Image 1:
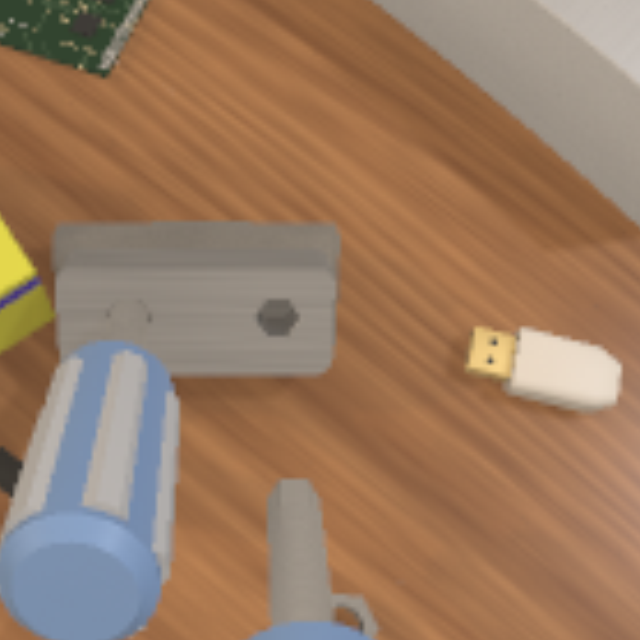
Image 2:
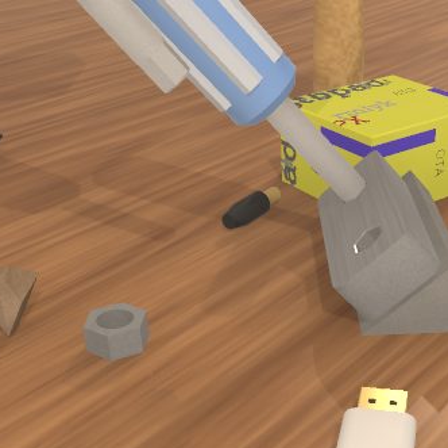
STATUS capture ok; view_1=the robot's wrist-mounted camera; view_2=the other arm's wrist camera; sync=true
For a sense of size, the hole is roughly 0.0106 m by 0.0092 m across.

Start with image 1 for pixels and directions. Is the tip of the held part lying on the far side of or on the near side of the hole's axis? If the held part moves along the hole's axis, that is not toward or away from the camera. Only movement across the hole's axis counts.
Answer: Far side

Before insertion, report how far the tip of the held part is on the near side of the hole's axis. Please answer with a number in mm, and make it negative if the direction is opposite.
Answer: -7.6

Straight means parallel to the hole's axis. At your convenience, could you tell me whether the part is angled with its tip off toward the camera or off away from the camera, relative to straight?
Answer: Away

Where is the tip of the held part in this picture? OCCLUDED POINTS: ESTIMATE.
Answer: [293, 496]

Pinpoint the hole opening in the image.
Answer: [277, 318]

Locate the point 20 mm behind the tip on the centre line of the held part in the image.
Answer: [297, 555]

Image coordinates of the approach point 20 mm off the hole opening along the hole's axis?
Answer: [282, 351]

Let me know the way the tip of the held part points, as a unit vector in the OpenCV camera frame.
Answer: [-0.01, -0.42, 0.91]

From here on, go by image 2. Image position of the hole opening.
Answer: [367, 238]

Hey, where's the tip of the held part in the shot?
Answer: [178, 81]

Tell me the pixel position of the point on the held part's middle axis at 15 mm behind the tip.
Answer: [136, 36]

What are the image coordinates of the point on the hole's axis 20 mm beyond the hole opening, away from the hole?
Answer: [323, 192]

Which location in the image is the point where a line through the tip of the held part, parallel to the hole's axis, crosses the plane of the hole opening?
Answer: [347, 253]

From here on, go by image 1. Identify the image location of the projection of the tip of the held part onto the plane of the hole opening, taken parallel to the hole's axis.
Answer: [274, 347]
